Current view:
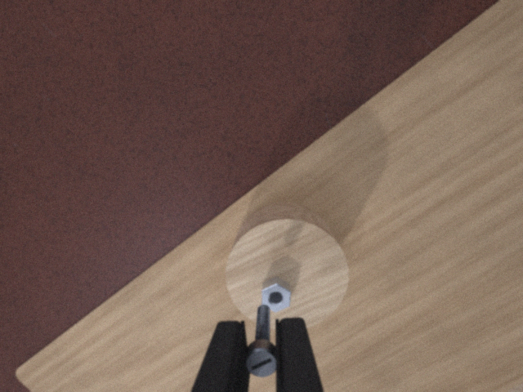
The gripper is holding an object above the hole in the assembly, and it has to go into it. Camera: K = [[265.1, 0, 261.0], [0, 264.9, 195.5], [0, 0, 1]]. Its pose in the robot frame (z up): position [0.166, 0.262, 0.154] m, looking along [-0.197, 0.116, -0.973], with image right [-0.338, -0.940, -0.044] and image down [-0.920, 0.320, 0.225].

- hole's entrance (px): (276, 298)
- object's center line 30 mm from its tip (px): (261, 362)
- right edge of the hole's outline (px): (282, 298)
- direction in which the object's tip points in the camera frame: [0.04, -0.18, 0.98]
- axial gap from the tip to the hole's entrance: 8.3 mm
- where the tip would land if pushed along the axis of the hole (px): (264, 298)
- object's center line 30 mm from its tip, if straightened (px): (260, 366)

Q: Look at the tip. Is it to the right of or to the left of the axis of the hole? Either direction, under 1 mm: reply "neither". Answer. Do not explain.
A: left

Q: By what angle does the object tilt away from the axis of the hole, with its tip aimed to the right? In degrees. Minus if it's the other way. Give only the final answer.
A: 0

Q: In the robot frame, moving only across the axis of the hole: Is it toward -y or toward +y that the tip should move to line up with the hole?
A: -y

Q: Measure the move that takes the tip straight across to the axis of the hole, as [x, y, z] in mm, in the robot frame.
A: [-1.7, -5.4, 0.0]

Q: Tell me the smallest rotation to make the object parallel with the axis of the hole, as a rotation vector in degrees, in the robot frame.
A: [-1, -2, 0]
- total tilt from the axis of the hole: 3°
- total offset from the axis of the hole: 5.7 mm
